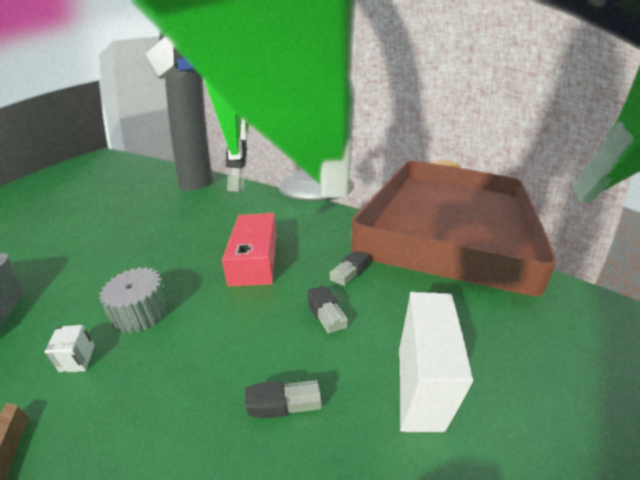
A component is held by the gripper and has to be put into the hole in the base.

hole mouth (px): [243, 249]
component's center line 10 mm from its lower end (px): [235, 174]
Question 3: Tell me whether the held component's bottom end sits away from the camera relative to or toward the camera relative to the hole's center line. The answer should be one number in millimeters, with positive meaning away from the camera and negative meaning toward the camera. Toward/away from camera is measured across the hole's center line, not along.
3.2
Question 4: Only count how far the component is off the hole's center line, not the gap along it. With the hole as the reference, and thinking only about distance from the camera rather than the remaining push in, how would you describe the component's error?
Further from the camera than the target
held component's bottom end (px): [234, 189]
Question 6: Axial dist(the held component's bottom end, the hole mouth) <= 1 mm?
no
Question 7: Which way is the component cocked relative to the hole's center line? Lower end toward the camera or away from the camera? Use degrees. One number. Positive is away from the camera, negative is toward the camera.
-4.5
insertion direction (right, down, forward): [0.02, 0.88, 0.47]
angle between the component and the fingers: 9.6 degrees
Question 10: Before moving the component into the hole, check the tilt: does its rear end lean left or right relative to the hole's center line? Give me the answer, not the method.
right
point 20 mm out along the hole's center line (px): [239, 222]
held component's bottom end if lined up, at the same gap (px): [234, 190]
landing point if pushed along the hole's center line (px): [242, 246]
